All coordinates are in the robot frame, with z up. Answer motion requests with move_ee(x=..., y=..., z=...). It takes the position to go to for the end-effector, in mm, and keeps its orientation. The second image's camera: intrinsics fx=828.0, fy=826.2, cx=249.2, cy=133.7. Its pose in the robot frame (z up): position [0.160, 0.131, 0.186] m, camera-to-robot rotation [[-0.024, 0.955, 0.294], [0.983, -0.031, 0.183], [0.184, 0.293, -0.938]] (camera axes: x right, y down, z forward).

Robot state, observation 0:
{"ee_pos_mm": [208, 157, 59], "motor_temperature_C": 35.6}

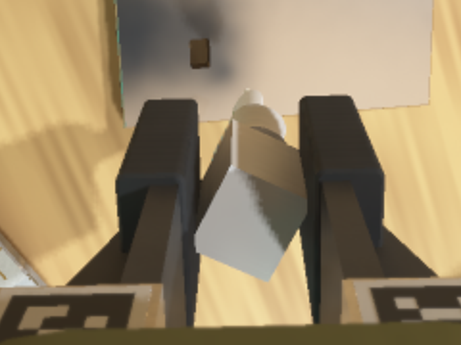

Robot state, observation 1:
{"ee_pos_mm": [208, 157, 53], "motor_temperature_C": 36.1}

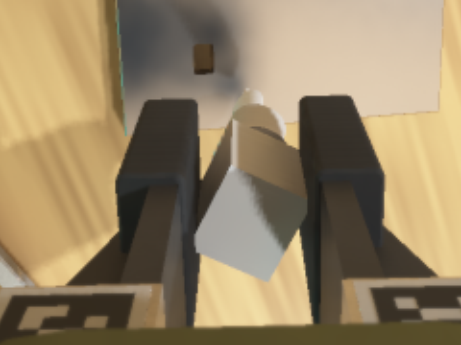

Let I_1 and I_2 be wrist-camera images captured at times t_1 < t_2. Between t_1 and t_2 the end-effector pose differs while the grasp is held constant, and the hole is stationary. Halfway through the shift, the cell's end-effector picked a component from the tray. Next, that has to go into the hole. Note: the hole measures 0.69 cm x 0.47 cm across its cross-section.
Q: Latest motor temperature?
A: 36.1 C
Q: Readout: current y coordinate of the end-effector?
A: 157 mm
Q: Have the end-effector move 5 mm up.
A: move_ee(x=208, y=157, z=58)
